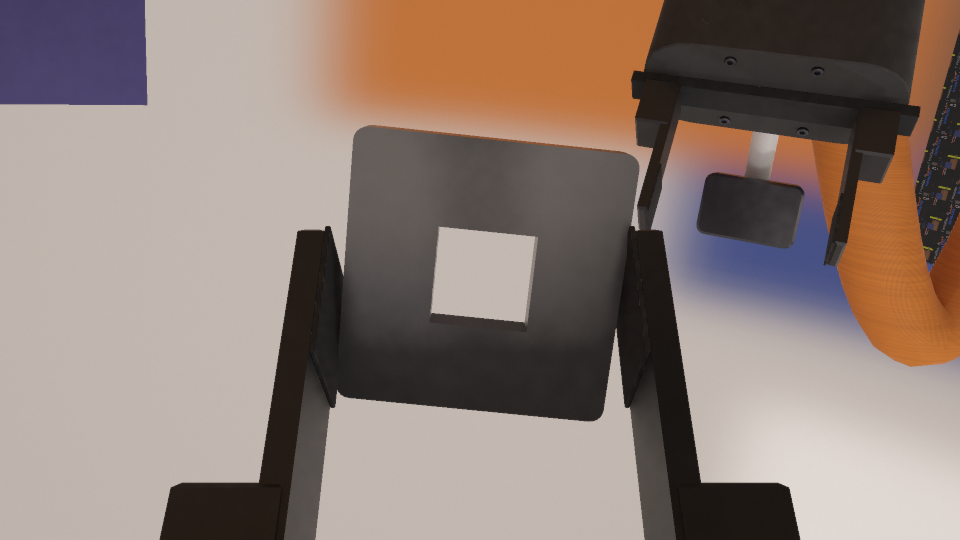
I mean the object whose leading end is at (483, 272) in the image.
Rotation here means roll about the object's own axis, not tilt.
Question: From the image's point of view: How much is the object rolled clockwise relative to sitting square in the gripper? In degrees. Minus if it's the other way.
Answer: 6.0
